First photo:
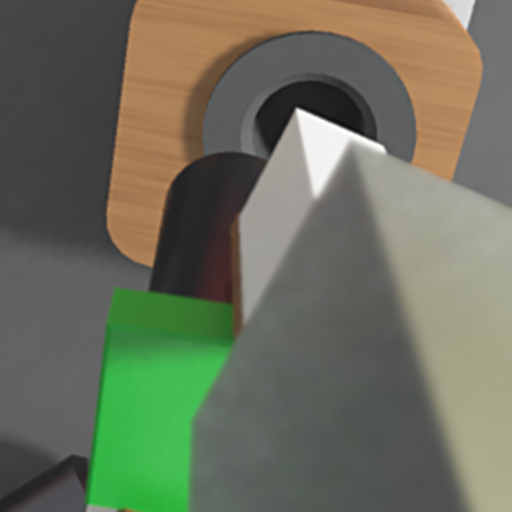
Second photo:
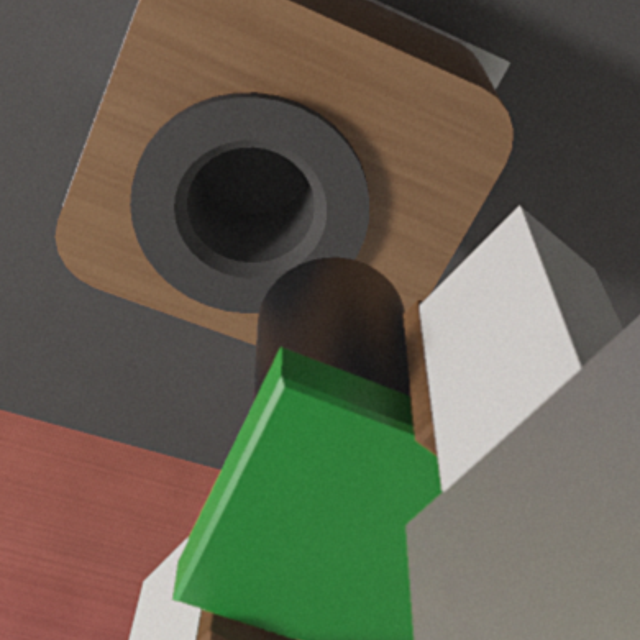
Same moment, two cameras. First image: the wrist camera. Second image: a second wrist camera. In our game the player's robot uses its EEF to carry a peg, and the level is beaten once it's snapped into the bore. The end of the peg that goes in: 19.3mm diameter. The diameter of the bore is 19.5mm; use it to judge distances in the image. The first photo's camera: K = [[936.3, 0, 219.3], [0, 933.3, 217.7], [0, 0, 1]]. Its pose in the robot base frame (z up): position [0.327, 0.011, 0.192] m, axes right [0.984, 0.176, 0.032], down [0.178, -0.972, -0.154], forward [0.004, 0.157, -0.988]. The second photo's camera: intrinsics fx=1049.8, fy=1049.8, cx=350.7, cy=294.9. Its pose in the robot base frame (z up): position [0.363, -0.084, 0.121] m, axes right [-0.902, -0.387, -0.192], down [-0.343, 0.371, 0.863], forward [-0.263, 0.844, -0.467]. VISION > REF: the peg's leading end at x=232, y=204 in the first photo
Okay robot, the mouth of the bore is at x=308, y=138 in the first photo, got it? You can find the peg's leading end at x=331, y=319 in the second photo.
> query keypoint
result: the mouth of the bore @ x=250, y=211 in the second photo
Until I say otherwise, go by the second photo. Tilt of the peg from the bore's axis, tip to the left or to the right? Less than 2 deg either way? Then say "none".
none

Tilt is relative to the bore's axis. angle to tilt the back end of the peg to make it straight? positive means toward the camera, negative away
-6°

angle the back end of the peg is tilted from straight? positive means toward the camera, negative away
+6°

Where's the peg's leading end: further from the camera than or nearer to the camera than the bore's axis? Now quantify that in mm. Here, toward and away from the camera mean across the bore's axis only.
Further, 2.7 mm

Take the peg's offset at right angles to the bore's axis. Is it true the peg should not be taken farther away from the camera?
Yes

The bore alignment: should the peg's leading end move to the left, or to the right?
Left

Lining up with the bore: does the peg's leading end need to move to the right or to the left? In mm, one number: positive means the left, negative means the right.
11.0

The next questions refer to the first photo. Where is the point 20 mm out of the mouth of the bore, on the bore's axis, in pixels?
x=310, y=185

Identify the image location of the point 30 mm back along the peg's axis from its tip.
x=224, y=334

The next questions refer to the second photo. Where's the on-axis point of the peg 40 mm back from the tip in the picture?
x=349, y=496

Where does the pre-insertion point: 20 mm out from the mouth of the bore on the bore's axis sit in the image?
x=247, y=275

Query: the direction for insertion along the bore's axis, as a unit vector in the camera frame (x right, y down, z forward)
[-0.06, -0.50, 0.86]

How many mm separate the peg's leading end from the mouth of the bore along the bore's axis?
27.4 mm

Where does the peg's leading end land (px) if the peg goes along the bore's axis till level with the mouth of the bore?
x=323, y=226

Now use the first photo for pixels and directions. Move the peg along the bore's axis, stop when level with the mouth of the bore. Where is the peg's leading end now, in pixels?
x=241, y=138

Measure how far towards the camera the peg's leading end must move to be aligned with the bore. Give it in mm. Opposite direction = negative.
0.6
